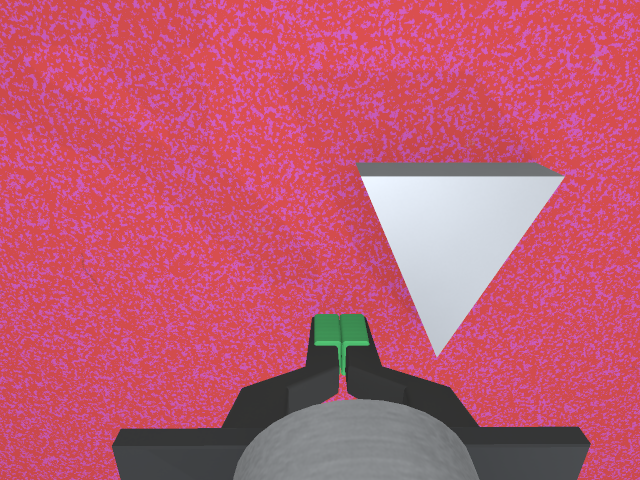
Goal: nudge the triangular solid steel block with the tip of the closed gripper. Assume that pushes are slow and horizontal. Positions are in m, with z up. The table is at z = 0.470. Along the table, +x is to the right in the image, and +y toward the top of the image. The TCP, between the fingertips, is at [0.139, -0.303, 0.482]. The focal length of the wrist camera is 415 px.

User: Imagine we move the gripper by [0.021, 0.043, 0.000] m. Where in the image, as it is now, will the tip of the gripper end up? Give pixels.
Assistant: [403, 224]

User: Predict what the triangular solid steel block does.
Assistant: It slides, and turns clockwise by about 25° (seen from above).
